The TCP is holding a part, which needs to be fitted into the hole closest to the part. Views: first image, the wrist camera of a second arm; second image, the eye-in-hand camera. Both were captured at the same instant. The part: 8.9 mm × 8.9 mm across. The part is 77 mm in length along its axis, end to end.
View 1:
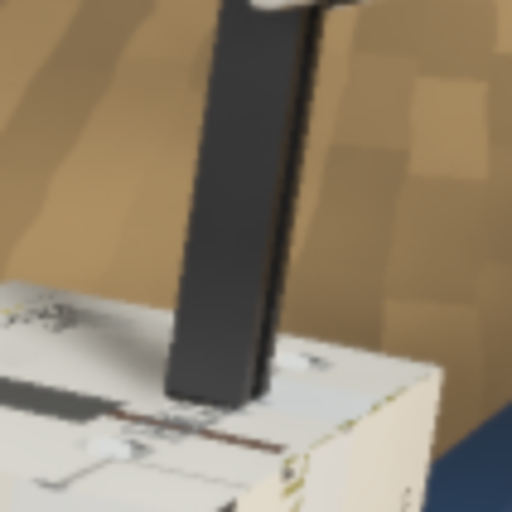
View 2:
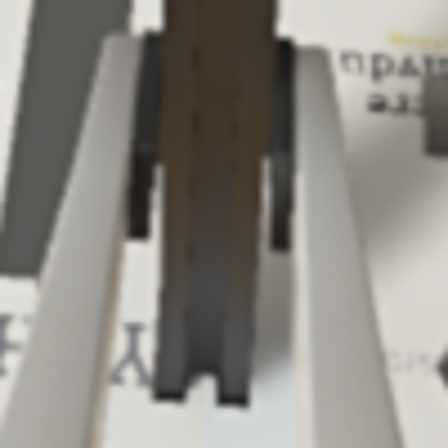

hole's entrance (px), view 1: (217, 399)
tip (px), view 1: (216, 397)
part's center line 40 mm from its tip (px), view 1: (270, 30)
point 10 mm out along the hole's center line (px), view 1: (231, 308)
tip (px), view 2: (204, 349)
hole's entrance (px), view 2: (203, 352)
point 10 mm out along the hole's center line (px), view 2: (206, 301)
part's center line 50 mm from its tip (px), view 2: (218, 53)
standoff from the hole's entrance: 0.2 mm
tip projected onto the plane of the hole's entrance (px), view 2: (204, 350)
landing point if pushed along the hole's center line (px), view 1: (215, 398)
